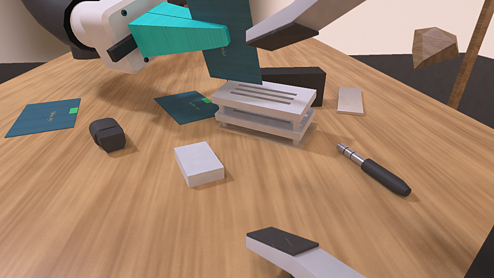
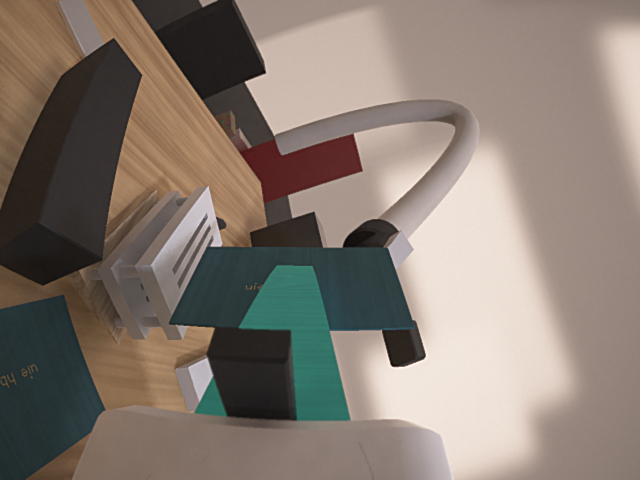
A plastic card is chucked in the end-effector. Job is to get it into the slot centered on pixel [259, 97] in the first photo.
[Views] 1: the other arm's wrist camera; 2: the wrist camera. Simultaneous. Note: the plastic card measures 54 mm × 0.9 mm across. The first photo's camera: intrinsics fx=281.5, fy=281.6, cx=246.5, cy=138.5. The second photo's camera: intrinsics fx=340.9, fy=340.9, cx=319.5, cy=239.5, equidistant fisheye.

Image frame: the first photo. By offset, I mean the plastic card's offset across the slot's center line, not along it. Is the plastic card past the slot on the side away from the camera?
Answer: Yes
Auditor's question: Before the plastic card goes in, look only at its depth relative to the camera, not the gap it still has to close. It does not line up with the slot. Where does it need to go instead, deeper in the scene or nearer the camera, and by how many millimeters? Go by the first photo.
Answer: Nearer the camera, 23 mm
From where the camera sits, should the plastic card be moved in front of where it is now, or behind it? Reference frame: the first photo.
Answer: in front
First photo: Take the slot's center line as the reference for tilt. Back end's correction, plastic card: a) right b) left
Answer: a
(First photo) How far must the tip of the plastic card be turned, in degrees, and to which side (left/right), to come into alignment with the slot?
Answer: 4 degrees, left
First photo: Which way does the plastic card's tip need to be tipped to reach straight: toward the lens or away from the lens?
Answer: Toward the lens, by 5°.
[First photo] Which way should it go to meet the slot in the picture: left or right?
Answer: Right
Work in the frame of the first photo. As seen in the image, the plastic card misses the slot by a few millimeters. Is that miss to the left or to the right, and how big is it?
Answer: To the left, 18 mm
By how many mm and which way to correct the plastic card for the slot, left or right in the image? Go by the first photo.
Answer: 18 mm right
